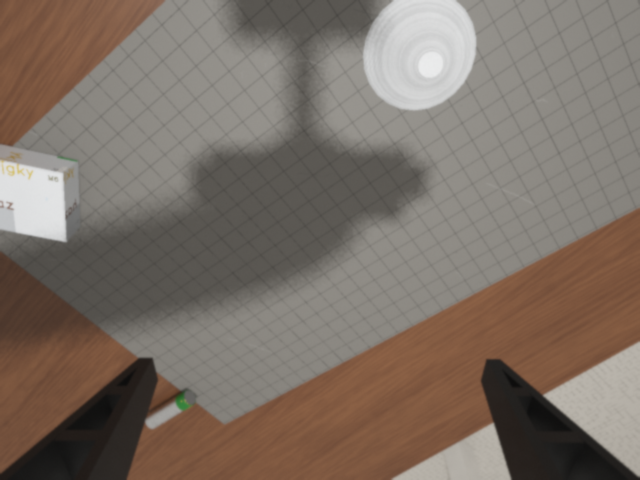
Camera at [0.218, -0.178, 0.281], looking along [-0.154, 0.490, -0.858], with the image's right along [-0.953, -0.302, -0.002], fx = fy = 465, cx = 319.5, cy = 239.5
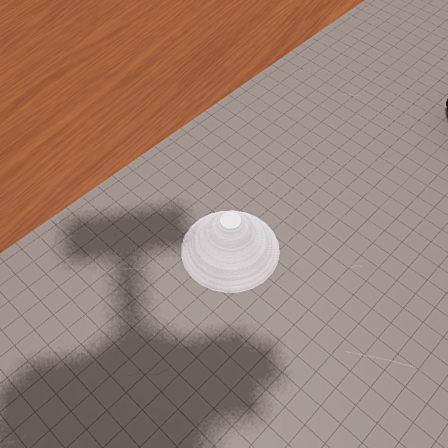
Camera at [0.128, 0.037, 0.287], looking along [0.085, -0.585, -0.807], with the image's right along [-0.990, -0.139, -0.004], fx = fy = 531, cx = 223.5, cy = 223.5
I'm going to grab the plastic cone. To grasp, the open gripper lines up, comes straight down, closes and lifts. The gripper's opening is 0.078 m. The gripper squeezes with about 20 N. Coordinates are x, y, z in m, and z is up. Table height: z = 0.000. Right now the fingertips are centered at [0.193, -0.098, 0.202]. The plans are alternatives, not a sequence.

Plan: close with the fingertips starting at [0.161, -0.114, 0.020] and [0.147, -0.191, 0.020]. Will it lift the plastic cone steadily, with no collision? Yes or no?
No

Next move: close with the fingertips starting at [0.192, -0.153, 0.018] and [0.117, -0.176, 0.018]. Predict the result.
It slips out of the fingers as they lift.

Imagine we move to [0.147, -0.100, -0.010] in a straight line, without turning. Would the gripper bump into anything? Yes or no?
Yes

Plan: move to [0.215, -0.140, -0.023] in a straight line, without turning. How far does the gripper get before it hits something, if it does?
About 0.193 m
